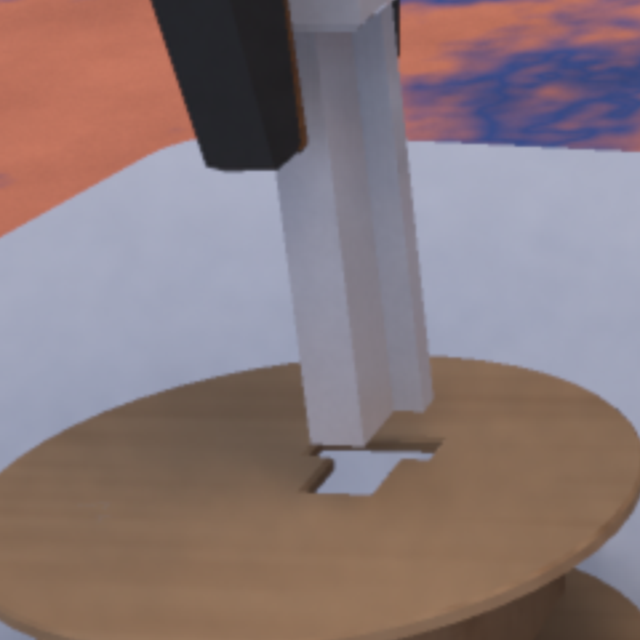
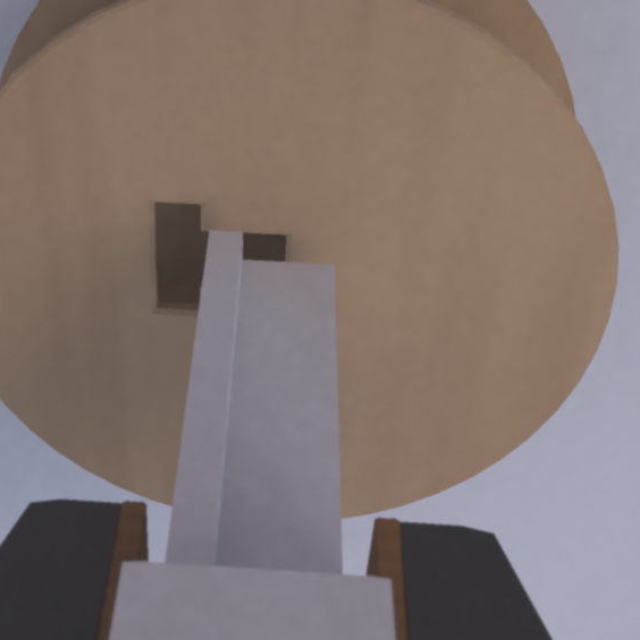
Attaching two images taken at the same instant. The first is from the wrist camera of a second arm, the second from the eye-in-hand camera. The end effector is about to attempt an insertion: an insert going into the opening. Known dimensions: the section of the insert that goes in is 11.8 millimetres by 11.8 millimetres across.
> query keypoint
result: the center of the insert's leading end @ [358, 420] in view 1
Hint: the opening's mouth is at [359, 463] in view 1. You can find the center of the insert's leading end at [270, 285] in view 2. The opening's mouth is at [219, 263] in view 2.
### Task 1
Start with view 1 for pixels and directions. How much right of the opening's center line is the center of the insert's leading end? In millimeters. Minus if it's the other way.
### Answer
1

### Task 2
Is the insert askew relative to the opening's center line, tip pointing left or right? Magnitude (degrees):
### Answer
1.0° left

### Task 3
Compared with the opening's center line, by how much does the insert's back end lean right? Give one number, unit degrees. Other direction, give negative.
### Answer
1.0

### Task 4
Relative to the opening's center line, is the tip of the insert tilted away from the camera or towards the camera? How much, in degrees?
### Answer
0.8° away

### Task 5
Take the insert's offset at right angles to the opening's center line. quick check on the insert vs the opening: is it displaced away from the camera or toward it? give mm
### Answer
toward the camera, 6 mm

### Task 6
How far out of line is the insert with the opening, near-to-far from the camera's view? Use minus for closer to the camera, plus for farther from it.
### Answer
-6 mm
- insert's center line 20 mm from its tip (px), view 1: [335, 228]
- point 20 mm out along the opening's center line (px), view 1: [333, 278]
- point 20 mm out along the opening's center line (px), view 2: [203, 393]
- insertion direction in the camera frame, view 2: [0.08, -0.63, 0.78]
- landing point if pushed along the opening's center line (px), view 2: [272, 243]
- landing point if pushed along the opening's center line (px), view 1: [367, 486]

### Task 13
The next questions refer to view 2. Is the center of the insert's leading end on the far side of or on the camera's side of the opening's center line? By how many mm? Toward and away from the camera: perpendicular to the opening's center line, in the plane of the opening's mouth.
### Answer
3 mm to the camera's side

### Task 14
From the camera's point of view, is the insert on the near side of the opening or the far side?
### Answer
The near side.
